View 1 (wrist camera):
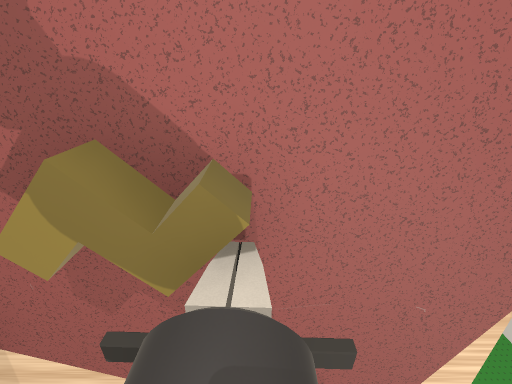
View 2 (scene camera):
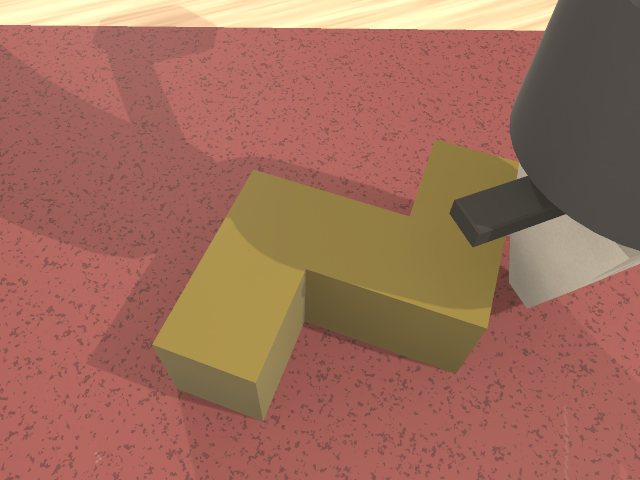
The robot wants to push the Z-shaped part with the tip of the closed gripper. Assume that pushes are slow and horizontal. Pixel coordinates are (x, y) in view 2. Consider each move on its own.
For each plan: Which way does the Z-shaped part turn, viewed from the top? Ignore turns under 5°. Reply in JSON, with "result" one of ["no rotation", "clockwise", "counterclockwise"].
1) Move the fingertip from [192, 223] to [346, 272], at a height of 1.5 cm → {"result": "no rotation"}
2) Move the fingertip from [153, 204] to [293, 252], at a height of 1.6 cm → {"result": "no rotation"}
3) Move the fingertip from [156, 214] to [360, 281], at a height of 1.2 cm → {"result": "no rotation"}
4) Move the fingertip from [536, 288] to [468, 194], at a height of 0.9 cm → {"result": "counterclockwise"}
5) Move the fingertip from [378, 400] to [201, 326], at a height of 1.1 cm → {"result": "clockwise"}
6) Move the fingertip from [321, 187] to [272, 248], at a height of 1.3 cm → {"result": "counterclockwise"}
